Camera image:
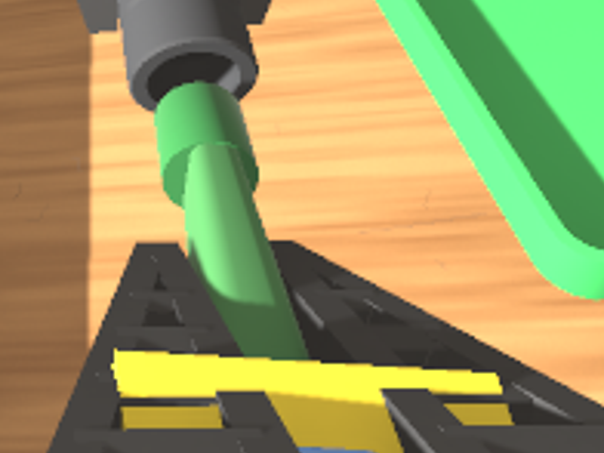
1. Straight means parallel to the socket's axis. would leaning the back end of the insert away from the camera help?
yes
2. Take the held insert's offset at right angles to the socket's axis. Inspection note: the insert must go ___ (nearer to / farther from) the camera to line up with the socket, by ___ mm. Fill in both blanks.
Nearer to, 2 mm
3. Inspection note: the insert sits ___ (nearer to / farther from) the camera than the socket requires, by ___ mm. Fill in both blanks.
Farther from, 2 mm
